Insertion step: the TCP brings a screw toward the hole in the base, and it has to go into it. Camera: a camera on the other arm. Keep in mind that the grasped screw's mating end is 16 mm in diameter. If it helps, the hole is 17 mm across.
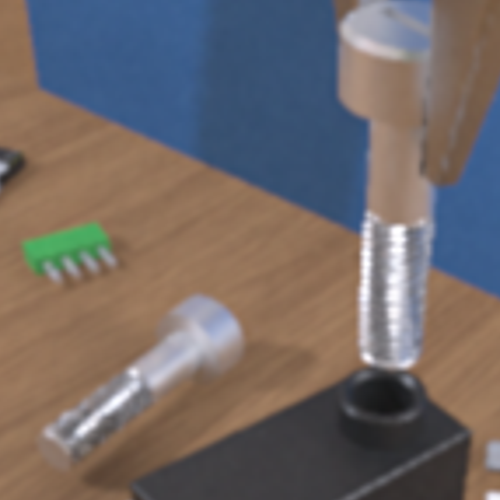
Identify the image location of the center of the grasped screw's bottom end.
[389, 351]
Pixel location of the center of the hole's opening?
[383, 391]
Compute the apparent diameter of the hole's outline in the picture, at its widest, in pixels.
64
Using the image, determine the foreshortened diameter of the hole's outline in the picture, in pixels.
40
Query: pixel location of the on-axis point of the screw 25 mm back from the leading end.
[396, 267]
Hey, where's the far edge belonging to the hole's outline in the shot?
[384, 371]
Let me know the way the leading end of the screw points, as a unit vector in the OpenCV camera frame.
[-0.07, 0.78, 0.63]
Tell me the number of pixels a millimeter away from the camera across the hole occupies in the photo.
2.4
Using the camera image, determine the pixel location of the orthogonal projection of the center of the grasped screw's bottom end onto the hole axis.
[385, 345]
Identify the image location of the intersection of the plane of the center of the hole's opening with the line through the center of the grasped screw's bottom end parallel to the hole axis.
[387, 396]
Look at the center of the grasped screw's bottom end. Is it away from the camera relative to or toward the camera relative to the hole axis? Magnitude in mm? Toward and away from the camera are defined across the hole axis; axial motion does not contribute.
2 mm toward
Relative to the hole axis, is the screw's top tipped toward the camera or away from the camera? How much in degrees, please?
1 degree away
